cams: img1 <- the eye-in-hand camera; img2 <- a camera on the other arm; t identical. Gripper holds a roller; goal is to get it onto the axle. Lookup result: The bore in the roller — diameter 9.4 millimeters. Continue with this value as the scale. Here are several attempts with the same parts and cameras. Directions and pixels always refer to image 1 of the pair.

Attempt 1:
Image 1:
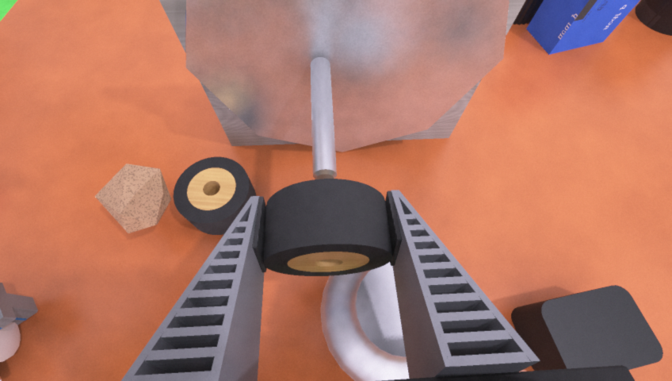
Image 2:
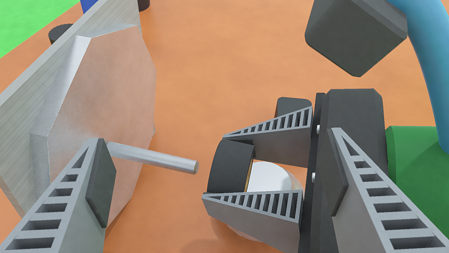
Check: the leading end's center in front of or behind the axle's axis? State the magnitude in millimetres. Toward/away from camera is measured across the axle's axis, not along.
0 mm
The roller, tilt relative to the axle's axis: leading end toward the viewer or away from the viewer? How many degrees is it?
0.0°
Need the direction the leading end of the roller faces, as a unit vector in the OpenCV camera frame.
[-0.05, -0.89, 0.45]

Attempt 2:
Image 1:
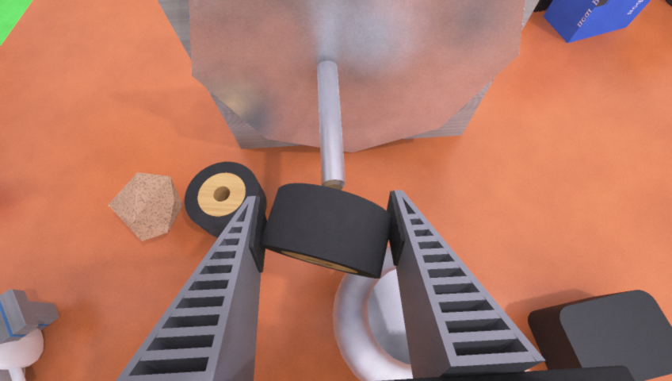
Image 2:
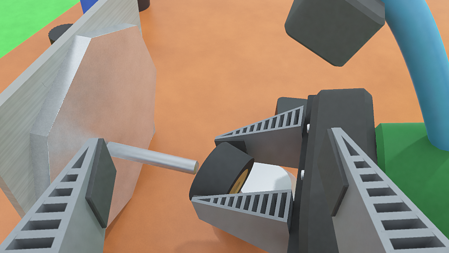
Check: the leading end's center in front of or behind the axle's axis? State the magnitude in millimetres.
0 mm
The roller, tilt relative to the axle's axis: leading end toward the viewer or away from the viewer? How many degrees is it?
7.4° toward
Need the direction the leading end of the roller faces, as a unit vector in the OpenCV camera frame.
[0.25, -0.92, 0.29]

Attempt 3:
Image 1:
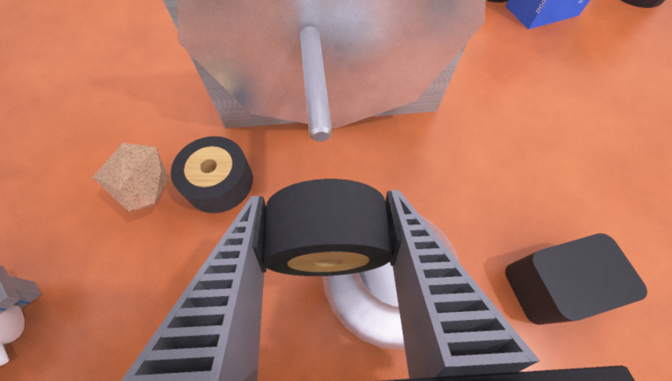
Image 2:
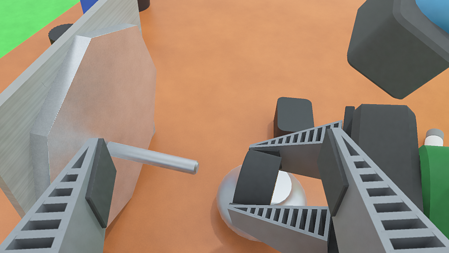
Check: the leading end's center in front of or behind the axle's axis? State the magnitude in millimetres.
3 mm behind
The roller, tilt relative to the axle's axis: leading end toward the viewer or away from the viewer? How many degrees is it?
0.0°
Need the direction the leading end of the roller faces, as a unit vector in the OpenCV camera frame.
[-0.05, -0.89, 0.45]

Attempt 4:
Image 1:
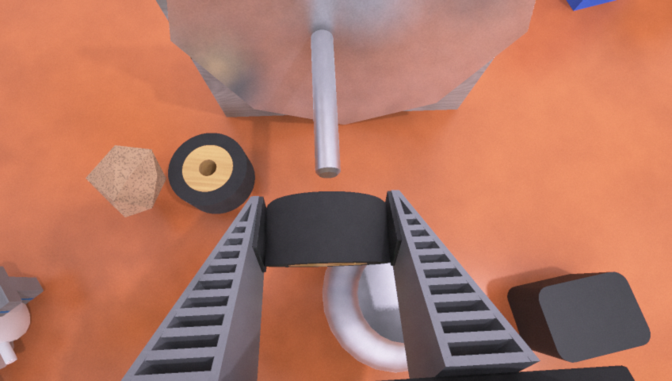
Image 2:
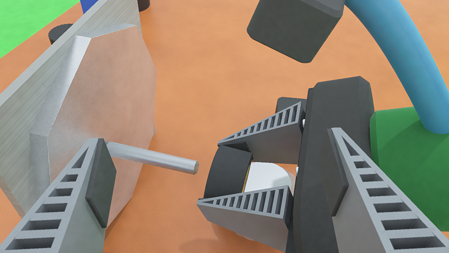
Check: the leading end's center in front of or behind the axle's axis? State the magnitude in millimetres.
5 mm behind
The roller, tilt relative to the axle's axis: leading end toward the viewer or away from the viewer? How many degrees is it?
1.8° toward
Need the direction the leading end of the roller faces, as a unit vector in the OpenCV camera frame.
[-0.03, -0.96, 0.26]
